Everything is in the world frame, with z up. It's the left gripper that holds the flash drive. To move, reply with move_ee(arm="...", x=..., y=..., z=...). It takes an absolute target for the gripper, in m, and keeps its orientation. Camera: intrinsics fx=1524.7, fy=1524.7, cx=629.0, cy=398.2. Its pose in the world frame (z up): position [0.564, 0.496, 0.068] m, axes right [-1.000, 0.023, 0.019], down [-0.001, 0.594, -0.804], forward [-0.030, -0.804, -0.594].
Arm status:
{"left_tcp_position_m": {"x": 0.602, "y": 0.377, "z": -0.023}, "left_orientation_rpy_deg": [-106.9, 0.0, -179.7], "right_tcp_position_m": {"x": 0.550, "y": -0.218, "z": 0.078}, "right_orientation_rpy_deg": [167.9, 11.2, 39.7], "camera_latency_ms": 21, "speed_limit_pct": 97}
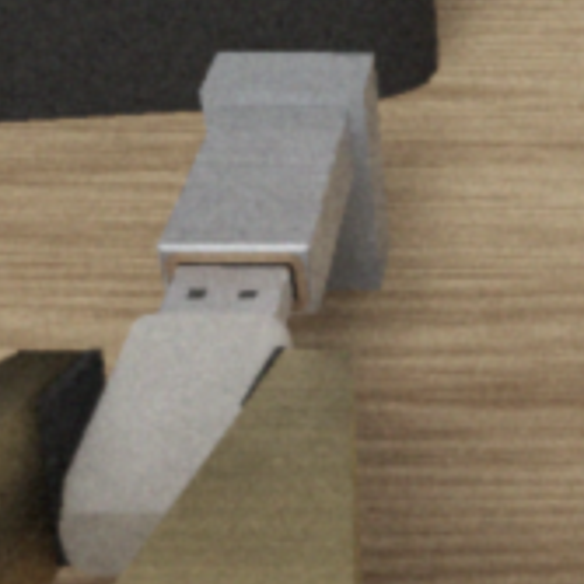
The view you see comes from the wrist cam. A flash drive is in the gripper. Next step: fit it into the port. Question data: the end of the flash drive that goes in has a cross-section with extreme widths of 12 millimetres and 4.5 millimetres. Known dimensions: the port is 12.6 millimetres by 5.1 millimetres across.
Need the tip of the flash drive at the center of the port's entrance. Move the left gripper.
move_ee(arm="left", x=0.602, y=0.377, z=-0.023)

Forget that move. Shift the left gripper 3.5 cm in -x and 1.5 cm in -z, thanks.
move_ee(arm="left", x=0.567, y=0.377, z=-0.038)

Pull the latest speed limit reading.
97%
